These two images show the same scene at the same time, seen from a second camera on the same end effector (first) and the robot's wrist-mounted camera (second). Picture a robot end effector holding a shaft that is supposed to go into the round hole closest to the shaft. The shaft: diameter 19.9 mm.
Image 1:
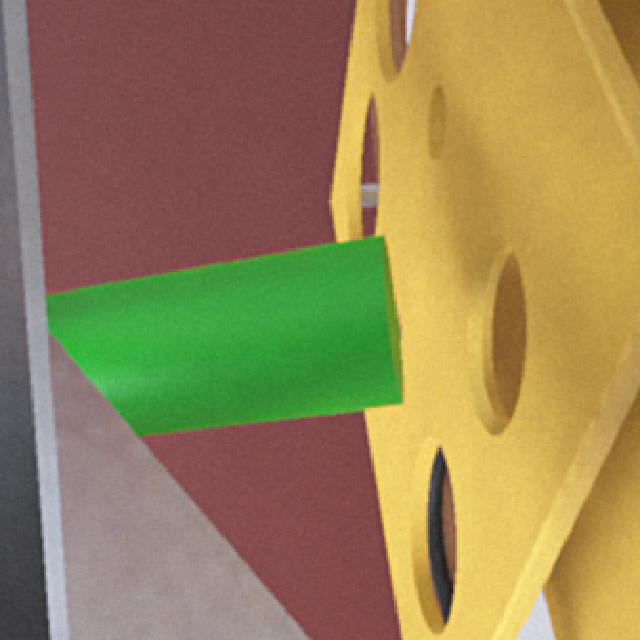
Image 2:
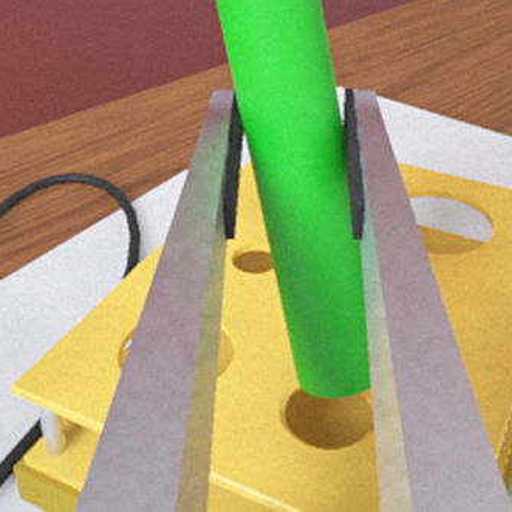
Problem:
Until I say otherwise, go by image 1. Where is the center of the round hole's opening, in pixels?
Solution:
(494, 336)

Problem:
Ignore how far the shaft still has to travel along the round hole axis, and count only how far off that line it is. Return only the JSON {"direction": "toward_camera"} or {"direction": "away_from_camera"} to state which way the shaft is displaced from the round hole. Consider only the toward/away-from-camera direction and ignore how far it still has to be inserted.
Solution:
{"direction": "toward_camera"}

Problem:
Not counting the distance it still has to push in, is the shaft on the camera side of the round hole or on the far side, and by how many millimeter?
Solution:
On the camera side, 0.9 mm.

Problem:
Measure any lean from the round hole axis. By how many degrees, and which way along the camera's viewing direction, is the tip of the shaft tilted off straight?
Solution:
14° toward the camera

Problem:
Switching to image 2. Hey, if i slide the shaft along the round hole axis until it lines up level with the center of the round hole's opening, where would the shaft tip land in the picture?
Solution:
(340, 407)

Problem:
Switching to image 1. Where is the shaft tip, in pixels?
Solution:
(393, 320)

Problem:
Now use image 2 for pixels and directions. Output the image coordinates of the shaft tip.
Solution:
(341, 369)

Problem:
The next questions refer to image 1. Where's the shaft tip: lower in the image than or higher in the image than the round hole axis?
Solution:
higher

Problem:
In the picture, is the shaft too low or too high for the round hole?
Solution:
It's too high in the picture.

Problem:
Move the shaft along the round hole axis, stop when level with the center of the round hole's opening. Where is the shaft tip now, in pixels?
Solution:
(496, 316)

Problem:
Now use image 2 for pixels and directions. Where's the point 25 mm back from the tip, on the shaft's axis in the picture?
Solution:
(321, 267)

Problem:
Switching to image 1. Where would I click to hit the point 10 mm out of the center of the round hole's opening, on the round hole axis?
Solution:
(404, 340)

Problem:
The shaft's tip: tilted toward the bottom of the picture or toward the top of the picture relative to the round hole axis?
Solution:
up

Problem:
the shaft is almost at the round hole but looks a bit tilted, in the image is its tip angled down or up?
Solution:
its tip is angled up.

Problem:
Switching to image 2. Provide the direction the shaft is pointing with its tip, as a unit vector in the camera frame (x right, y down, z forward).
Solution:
[0.19, 0.95, 0.24]

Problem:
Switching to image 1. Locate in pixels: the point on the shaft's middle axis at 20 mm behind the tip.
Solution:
(223, 345)

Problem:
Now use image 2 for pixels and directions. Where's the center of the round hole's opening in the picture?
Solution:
(329, 407)

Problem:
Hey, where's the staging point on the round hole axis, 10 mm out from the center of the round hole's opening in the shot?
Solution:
(329, 374)
